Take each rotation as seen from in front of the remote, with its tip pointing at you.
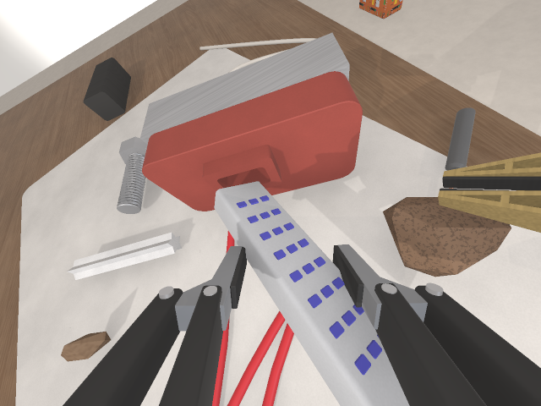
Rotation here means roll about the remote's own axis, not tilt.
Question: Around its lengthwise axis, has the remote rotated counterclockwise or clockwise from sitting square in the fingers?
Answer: counterclockwise

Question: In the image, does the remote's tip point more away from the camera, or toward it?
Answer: away
